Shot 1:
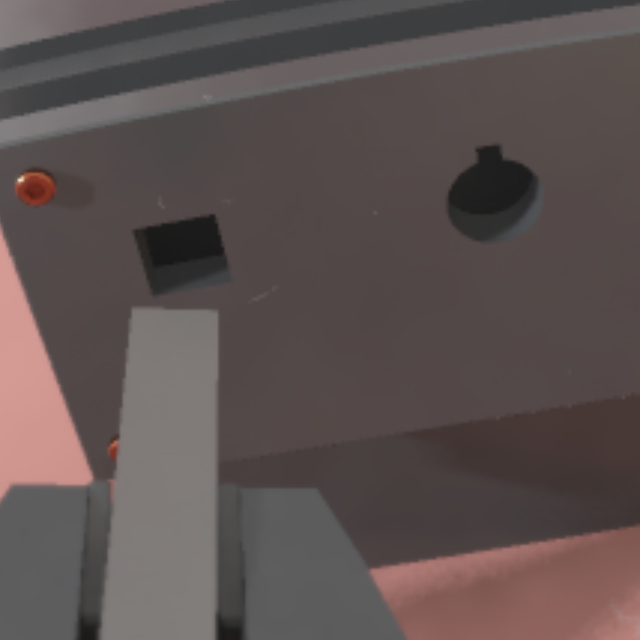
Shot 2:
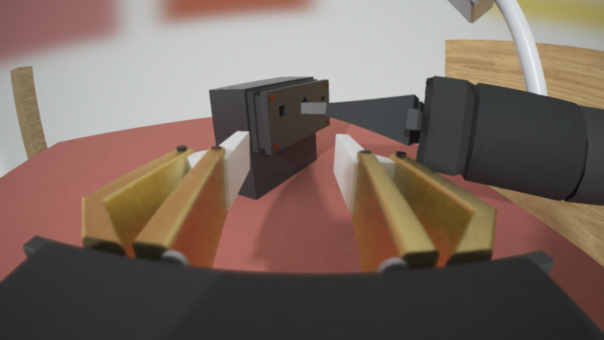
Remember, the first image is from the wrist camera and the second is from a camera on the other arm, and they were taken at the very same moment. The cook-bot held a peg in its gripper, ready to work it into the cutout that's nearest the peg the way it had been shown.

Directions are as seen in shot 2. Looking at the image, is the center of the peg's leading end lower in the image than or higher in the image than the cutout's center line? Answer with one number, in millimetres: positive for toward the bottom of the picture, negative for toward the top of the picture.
-2.9
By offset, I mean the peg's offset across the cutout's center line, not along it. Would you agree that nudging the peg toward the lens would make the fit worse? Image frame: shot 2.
Yes
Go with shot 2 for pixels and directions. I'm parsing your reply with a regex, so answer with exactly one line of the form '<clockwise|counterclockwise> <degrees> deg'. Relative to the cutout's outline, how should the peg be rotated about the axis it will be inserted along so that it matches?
counterclockwise 14 deg
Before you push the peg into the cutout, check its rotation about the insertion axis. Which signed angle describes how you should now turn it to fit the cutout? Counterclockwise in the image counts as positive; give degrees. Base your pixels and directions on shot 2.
+14°
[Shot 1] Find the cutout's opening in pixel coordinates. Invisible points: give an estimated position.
[183, 256]
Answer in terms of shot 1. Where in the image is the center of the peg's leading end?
[174, 344]
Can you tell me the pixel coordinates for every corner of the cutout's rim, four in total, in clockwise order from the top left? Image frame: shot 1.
[132, 229], [215, 213], [232, 282], [152, 296]
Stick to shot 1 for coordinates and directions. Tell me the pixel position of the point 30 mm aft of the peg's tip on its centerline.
[163, 559]
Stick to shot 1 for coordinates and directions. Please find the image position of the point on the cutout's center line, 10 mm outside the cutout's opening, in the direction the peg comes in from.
[182, 309]
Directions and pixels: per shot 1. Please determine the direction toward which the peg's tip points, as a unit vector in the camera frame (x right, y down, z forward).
[0.02, -0.63, 0.77]
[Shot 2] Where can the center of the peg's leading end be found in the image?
[304, 108]
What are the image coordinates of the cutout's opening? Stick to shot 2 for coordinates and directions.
[282, 111]
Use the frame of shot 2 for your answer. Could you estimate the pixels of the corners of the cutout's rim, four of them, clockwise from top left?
[278, 106], [285, 104], [286, 115], [279, 117]
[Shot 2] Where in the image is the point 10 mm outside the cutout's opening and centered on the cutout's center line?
[293, 111]
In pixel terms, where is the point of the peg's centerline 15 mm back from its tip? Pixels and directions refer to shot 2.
[321, 108]
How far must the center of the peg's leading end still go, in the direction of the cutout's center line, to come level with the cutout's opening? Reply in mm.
19.7 mm
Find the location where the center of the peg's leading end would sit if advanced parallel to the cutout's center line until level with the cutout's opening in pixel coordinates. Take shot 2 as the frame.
[282, 107]
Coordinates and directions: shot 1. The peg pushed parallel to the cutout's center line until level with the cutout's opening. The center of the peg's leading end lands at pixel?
[176, 233]
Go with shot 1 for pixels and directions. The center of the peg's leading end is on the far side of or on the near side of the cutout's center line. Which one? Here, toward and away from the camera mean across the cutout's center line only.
near side
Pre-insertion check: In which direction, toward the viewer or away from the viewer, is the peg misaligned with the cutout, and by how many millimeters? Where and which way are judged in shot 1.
Toward the viewer, 2.9 mm
